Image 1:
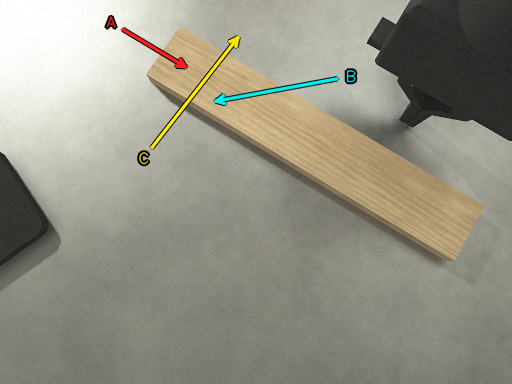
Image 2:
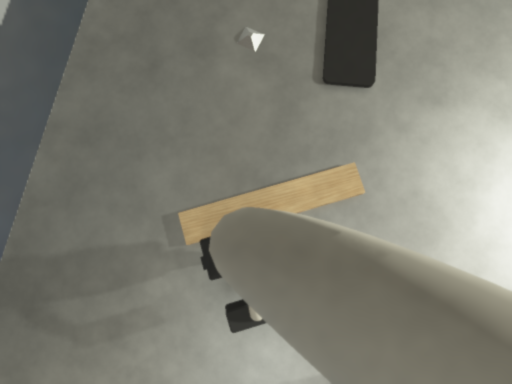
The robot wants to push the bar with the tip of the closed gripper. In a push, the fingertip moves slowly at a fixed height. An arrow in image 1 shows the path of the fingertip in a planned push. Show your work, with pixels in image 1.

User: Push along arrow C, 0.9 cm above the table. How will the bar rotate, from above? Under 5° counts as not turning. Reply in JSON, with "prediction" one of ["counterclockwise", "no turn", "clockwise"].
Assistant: Center of mass: (309, 141)
Path: (152, 147) to (237, 37)
Looking along the push, its line passes 8.4 cm left of the center of mass.
Pushing on the left turns it clockwise.
Answer: {"prediction": "clockwise"}
